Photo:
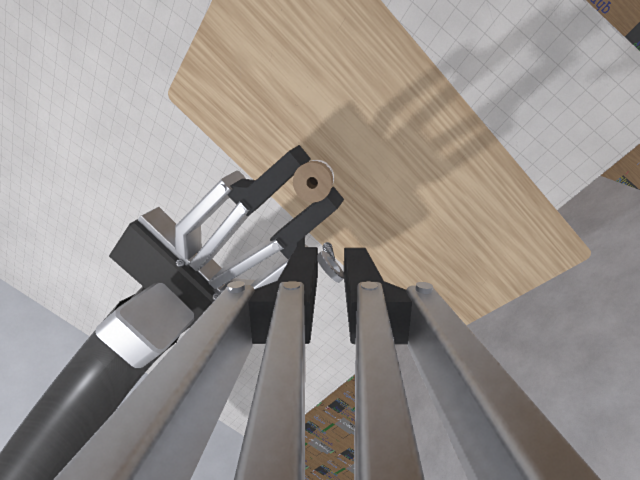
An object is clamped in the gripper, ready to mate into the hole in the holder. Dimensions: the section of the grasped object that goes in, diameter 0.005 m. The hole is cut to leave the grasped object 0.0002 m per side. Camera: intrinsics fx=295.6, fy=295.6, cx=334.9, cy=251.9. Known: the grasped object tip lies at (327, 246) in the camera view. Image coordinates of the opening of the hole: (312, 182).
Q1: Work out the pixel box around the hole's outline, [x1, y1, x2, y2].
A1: [306, 176, 317, 188]

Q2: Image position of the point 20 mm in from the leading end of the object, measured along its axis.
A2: (330, 263)

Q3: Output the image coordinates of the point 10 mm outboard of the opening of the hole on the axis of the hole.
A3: (309, 185)

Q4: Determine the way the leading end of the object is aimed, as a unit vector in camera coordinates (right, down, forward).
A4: [-0.09, -0.39, 0.92]

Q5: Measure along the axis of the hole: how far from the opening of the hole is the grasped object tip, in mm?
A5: Unclear from nearly end-on: roughly 0 to 8 mm. A look from the side would help.

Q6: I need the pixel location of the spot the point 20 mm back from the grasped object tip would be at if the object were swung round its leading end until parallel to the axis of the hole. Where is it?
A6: (323, 261)

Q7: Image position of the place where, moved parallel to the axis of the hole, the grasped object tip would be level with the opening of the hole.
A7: (327, 246)

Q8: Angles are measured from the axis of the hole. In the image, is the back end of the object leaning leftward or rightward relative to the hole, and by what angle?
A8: Rightward, 8°

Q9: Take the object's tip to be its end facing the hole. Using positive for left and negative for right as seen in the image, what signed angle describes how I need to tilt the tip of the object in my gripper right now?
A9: -8°

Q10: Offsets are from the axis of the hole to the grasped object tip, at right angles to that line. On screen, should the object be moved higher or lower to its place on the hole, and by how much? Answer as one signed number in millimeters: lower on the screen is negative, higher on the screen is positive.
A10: +30.7 mm

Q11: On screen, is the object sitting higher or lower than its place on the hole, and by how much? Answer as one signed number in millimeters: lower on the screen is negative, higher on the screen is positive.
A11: -30.7 mm

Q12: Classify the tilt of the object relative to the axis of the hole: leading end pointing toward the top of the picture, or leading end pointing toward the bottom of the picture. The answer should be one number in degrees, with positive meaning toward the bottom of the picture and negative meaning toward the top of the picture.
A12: -2

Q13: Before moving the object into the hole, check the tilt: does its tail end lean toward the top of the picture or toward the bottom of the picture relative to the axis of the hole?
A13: down
